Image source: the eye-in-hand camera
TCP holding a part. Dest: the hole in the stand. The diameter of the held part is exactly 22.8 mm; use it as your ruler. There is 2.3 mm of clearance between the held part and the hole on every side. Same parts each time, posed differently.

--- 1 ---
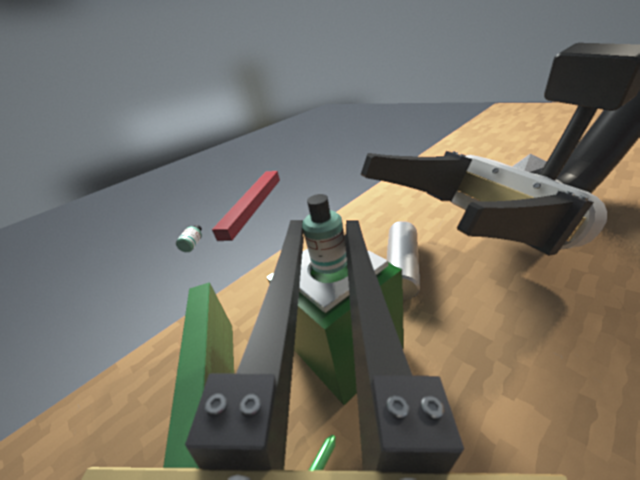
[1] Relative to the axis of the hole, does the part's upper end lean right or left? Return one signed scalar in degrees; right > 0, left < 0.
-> 0
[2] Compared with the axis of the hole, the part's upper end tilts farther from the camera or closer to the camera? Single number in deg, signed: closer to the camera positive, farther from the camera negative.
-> 0
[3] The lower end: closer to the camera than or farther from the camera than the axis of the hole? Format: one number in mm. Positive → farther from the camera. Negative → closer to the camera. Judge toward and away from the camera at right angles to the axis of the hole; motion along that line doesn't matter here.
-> 0.8
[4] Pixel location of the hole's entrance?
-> (330, 266)
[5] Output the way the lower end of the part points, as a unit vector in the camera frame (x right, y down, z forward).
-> [0.17, 0.82, 0.55]

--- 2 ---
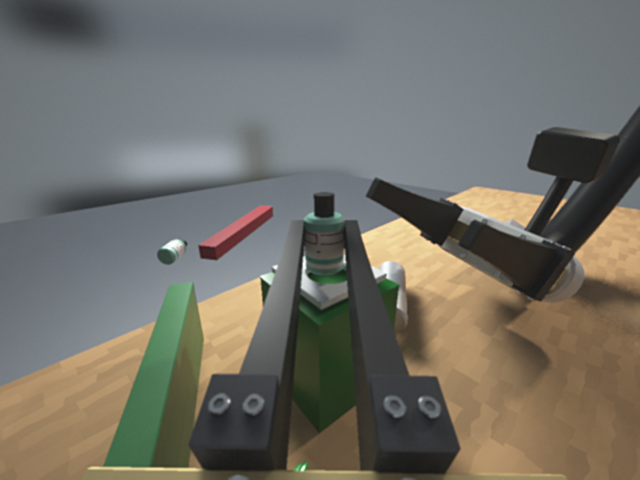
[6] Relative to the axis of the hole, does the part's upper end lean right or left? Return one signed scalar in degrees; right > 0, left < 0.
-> -1
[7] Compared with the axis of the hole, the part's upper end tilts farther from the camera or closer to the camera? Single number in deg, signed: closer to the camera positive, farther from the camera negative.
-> -3
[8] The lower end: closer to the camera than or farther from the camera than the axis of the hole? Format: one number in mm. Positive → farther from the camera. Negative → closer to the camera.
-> -1.7
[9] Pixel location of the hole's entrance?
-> (329, 271)
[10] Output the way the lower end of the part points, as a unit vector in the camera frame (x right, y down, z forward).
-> [0.01, 0.94, 0.34]

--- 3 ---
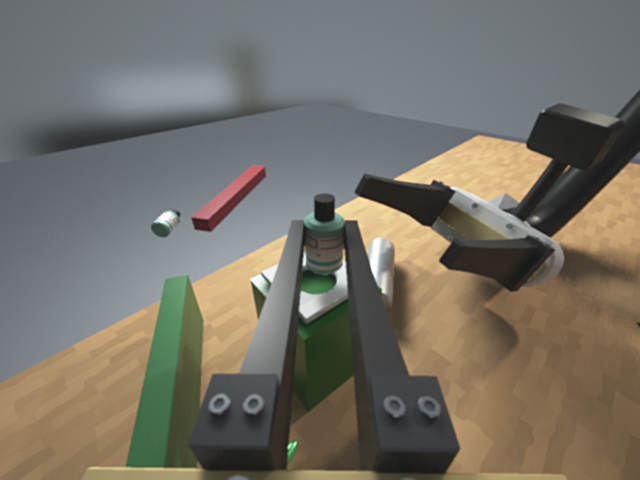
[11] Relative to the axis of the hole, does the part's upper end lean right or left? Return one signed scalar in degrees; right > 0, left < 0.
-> 0
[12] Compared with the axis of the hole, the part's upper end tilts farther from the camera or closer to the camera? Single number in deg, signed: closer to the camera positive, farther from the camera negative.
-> -2
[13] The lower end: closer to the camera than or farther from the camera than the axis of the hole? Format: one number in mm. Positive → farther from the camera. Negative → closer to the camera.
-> -0.2
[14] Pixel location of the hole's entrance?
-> (315, 277)
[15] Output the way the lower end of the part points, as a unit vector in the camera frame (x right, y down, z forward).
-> [0.01, 0.84, 0.54]

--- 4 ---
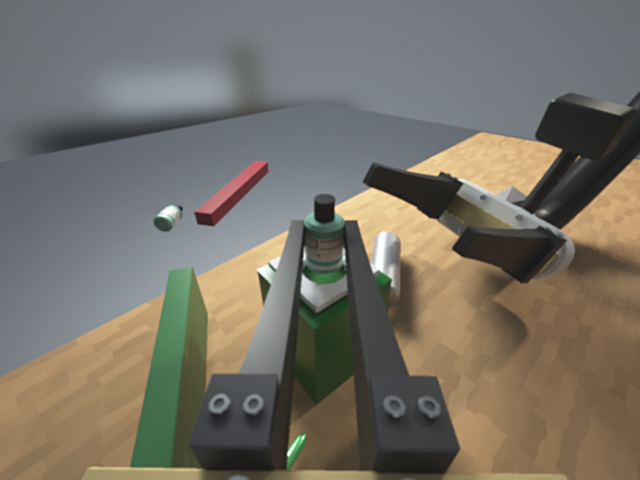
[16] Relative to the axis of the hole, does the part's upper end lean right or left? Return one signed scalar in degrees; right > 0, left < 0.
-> 0
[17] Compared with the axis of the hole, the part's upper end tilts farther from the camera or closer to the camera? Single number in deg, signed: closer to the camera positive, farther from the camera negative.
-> 0
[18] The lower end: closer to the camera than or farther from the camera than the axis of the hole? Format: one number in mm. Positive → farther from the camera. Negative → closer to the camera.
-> 0.0
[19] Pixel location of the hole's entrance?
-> (324, 267)
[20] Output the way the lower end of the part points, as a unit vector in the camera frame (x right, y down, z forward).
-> [0.01, 0.82, 0.57]

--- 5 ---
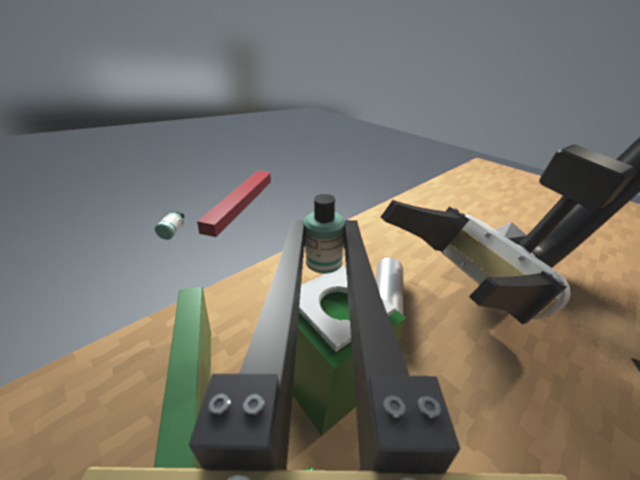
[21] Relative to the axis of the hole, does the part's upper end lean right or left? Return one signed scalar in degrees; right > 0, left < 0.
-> -5
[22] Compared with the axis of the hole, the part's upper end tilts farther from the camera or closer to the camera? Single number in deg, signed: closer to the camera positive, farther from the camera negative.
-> 1
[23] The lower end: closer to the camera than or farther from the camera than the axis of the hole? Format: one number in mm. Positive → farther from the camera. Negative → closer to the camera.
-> 8.0
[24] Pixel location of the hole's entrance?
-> (341, 302)
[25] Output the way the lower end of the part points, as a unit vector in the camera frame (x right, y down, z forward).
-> [0.01, 0.82, 0.57]

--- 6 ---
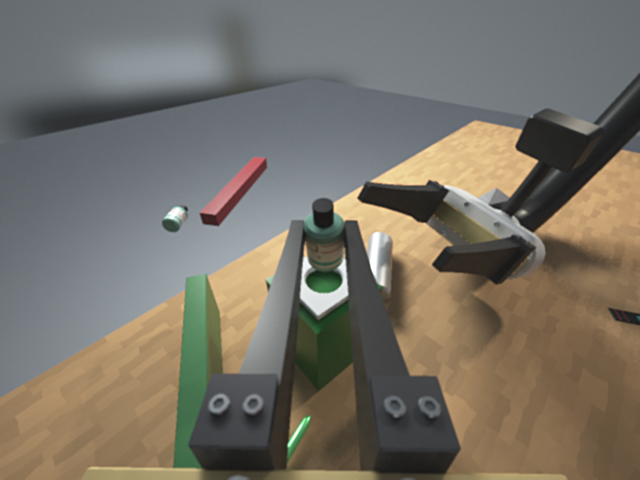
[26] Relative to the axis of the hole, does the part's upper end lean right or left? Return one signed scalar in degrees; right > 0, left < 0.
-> -2
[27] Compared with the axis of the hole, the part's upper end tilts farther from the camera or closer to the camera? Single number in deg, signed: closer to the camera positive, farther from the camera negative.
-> 9
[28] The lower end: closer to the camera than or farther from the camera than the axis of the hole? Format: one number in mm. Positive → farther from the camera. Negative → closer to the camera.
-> -11.0
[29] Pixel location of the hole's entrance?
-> (323, 278)
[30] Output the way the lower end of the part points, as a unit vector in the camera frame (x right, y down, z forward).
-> [0.05, 0.67, 0.74]

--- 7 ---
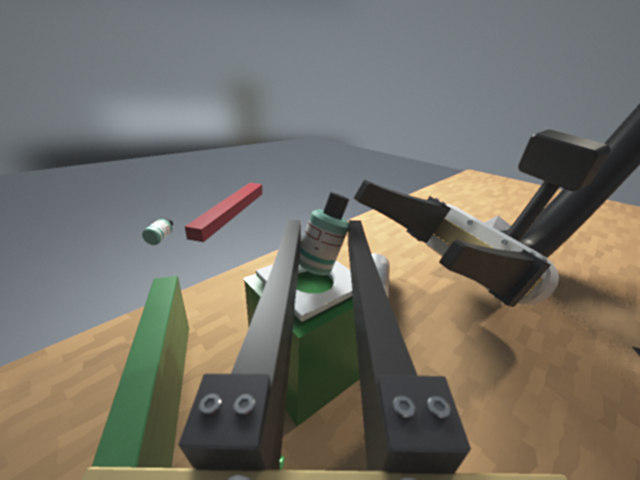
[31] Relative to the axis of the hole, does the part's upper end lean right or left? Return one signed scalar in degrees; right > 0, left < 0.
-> 17
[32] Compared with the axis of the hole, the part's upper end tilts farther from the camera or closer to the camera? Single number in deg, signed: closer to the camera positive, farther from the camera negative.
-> -12
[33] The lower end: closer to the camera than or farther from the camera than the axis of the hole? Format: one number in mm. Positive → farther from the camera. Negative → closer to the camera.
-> -2.7
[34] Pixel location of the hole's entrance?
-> (312, 278)
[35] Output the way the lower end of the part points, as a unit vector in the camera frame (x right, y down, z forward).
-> [-0.34, 0.90, 0.26]

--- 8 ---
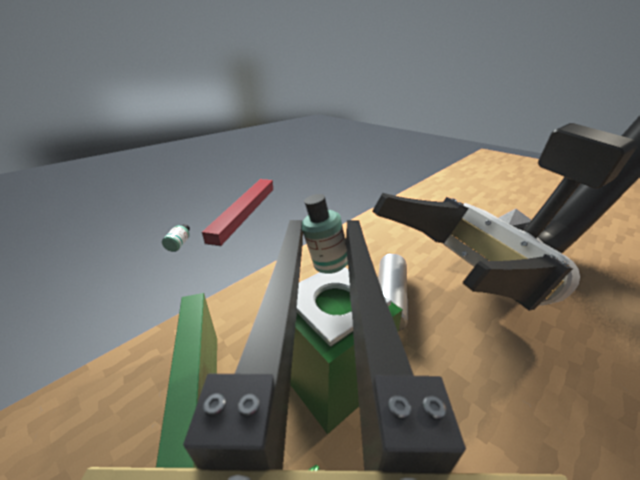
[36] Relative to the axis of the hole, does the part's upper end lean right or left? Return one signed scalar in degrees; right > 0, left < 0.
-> -13
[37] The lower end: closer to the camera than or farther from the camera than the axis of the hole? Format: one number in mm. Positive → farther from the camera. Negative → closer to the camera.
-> 6.4
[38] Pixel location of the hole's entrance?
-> (336, 298)
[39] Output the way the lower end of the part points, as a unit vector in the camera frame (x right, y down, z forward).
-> [0.24, 0.82, 0.52]
